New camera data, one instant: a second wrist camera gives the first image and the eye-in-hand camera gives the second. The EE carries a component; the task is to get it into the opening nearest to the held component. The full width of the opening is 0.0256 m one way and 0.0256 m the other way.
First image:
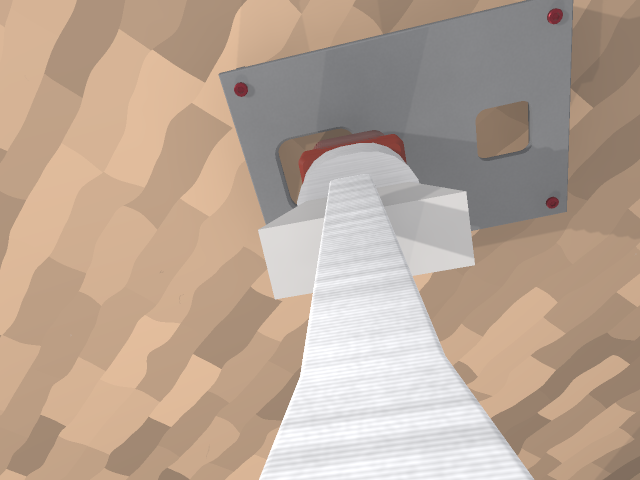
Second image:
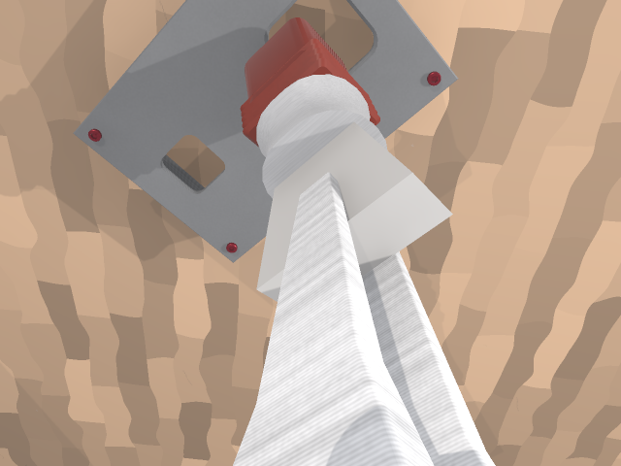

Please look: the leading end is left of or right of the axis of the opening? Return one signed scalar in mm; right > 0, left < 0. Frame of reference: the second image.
-7.8
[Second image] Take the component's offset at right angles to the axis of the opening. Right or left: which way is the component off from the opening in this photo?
It's off to the left.
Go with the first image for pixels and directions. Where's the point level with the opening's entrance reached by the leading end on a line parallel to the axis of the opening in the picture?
(352, 165)
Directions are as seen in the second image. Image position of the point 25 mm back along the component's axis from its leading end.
(307, 108)
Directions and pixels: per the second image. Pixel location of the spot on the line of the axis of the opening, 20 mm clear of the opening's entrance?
(320, 56)
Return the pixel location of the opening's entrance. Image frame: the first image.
(321, 171)
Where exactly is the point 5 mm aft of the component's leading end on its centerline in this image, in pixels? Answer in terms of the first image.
(354, 173)
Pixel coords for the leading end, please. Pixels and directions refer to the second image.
(294, 67)
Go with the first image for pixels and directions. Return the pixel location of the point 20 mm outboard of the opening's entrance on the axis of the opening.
(324, 198)
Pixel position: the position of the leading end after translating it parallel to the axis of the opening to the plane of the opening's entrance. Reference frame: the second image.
(295, 64)
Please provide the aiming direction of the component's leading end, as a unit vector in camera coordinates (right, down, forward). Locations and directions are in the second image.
[-0.15, -0.67, 0.73]
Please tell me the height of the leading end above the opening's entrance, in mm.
4.5
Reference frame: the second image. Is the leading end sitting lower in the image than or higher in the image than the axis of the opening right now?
Lower
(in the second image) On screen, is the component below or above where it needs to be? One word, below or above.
below
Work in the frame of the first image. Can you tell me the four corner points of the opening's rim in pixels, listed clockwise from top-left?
(274, 143), (352, 126), (366, 197), (293, 212)
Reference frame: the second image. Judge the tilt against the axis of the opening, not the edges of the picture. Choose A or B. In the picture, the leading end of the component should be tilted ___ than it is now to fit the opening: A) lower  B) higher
A
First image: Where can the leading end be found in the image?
(354, 171)
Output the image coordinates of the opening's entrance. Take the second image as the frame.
(321, 40)
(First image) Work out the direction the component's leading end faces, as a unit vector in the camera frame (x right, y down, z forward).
[0.03, -0.29, 0.96]
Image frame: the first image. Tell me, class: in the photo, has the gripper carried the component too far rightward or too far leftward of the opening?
It has carried it too far rightward.
